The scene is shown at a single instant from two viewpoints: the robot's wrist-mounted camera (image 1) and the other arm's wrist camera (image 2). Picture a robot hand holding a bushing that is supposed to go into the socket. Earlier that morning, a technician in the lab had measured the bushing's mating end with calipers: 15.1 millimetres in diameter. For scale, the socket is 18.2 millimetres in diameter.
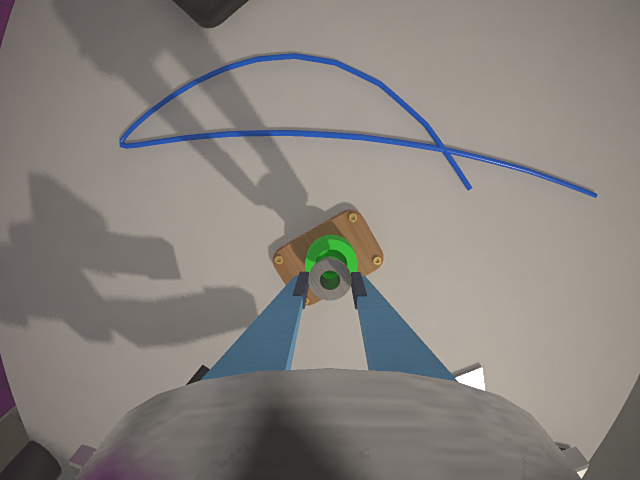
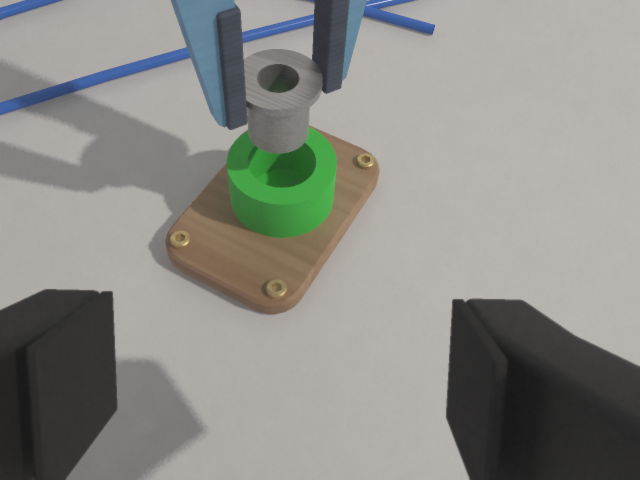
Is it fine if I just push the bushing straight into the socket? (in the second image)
Yes. It's lined up and straight, so push it straight in.
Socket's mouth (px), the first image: (331, 265)
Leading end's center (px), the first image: (329, 270)
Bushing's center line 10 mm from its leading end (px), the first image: (330, 275)
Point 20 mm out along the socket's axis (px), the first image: (331, 276)
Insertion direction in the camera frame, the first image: [0.00, -0.21, 0.98]
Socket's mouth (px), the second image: (282, 161)
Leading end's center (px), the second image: (278, 130)
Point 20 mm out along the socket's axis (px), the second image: (281, 105)
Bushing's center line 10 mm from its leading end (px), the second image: (278, 101)
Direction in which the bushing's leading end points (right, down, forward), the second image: [-0.05, 0.57, 0.82]
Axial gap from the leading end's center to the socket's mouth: 1.1 cm
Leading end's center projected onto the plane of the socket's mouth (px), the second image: (278, 160)
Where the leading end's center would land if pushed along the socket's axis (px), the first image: (330, 264)
